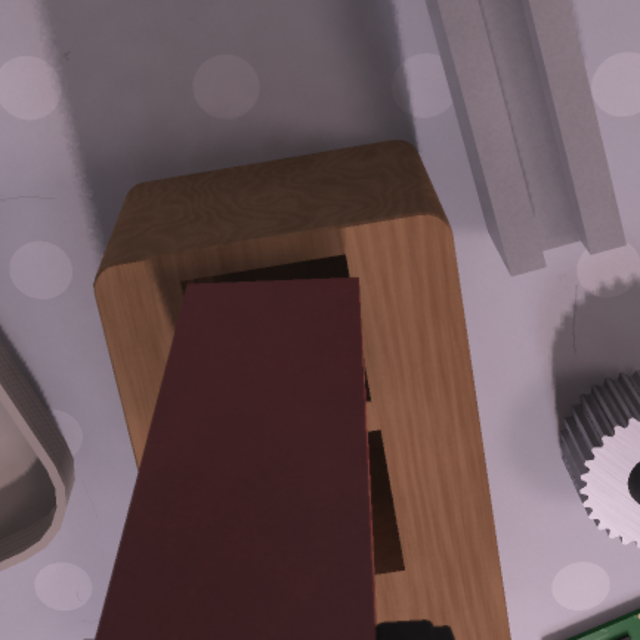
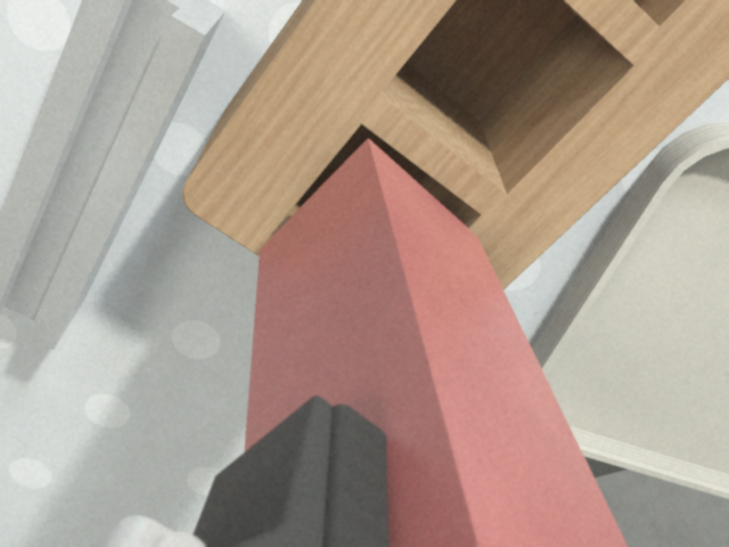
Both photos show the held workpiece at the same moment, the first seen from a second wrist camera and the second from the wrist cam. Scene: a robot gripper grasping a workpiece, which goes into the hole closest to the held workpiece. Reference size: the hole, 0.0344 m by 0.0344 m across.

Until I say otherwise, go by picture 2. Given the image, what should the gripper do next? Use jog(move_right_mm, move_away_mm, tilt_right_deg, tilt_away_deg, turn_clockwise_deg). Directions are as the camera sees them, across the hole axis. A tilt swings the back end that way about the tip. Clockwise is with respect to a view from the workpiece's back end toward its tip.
jog(1.0, -0.5, -6, 1, -6)
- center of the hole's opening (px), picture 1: (277, 342)
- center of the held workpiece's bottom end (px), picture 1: (279, 354)
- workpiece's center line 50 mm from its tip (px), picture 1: (263, 534)
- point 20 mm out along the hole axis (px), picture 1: (278, 393)
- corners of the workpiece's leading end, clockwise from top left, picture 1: (187, 284), (359, 277), (367, 421), (204, 426)
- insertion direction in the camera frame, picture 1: [0.01, -0.27, 0.96]
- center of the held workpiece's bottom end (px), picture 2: (369, 242)
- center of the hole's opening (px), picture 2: (374, 225)
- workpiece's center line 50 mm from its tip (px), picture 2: (399, 391)
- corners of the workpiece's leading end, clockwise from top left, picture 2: (368, 138), (477, 236), (371, 332), (259, 249)
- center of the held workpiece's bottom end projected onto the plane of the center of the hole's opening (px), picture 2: (369, 227)
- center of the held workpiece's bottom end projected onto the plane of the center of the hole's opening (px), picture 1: (278, 337)
